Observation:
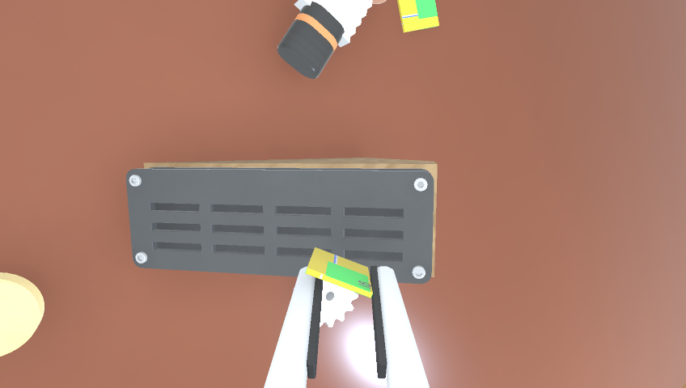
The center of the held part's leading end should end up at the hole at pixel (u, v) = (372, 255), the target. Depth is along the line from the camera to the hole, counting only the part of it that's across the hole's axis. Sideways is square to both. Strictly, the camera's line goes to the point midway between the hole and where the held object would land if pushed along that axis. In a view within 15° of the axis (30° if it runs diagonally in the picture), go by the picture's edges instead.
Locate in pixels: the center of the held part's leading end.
[340, 259]
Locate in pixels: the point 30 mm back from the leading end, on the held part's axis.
[339, 281]
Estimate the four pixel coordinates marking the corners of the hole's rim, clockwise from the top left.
[343, 250], [402, 252], [402, 261], [343, 258]
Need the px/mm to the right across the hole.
2.3
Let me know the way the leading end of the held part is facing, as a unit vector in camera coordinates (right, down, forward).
[0.00, -0.08, 1.00]
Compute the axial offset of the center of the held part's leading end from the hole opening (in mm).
8 mm
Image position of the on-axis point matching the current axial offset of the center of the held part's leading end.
[370, 261]
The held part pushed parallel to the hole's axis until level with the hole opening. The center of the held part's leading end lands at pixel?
[343, 254]
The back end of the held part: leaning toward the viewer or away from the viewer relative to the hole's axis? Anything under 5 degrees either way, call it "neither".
toward
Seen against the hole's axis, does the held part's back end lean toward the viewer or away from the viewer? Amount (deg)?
toward, 7 degrees
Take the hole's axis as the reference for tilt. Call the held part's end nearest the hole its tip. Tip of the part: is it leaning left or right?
Left.
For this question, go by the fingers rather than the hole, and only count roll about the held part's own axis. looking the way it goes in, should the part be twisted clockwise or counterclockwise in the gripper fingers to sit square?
counterclockwise
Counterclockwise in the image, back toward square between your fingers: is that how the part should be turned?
Yes
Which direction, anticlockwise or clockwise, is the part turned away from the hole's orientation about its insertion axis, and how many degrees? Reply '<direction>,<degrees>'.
clockwise,21
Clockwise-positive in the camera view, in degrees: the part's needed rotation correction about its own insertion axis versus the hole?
-21°
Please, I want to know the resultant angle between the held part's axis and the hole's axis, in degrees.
10 degrees
